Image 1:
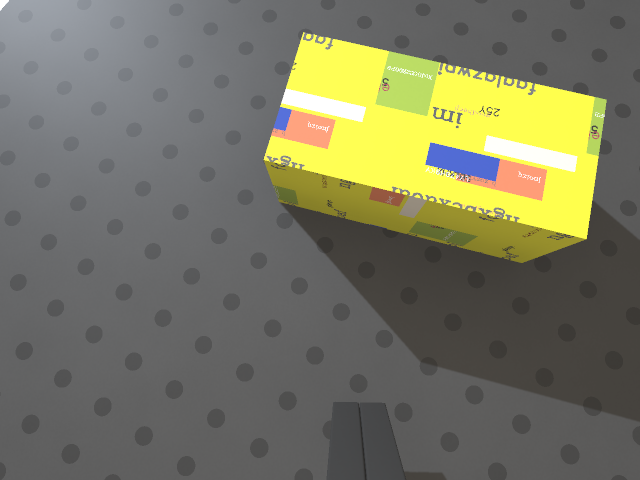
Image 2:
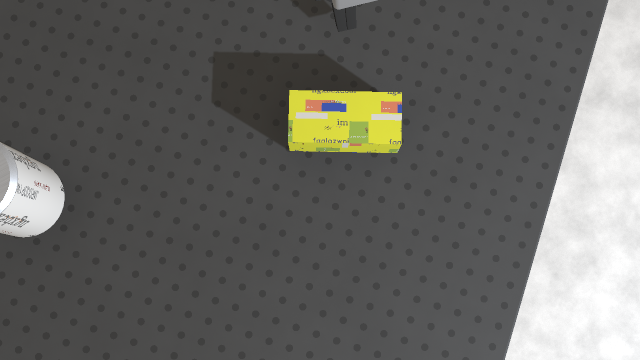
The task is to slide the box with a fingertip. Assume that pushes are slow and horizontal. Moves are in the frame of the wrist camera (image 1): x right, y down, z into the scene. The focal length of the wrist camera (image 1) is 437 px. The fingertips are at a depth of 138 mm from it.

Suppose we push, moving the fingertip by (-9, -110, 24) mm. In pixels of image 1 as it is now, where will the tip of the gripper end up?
(329, 92)

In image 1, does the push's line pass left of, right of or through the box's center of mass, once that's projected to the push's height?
Left of it

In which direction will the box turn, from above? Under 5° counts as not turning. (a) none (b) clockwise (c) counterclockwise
b
